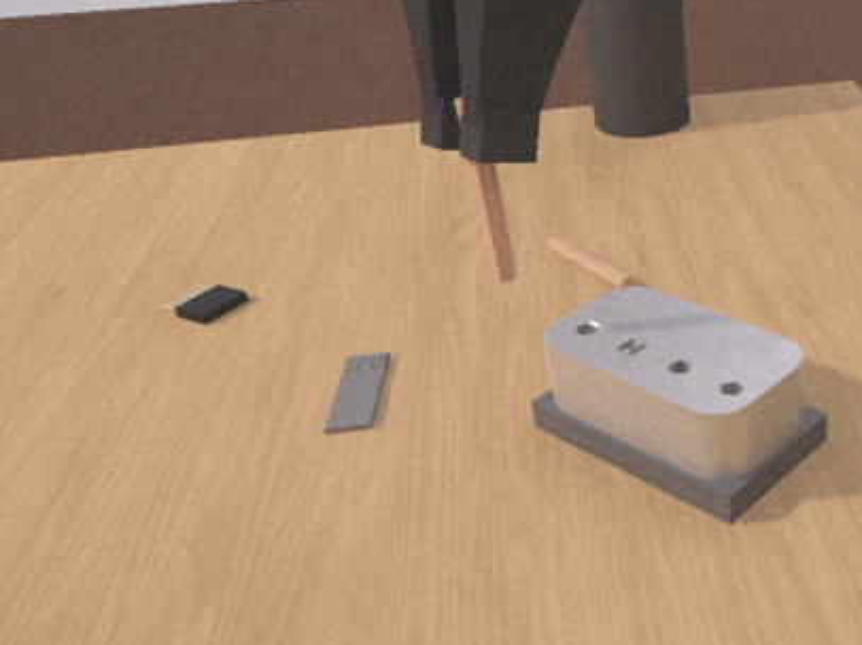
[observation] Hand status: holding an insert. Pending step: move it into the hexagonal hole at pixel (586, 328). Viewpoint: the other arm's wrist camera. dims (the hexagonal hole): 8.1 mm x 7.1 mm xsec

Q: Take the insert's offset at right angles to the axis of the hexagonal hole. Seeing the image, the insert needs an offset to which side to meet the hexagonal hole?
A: The right
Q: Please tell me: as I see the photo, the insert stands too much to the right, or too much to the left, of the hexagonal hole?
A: Too much to the left
